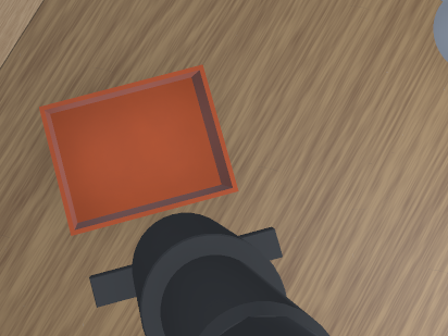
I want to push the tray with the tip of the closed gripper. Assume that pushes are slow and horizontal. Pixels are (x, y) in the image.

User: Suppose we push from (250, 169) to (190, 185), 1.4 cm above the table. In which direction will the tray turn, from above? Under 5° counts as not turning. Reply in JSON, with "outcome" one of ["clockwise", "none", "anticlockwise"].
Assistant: {"outcome": "clockwise"}
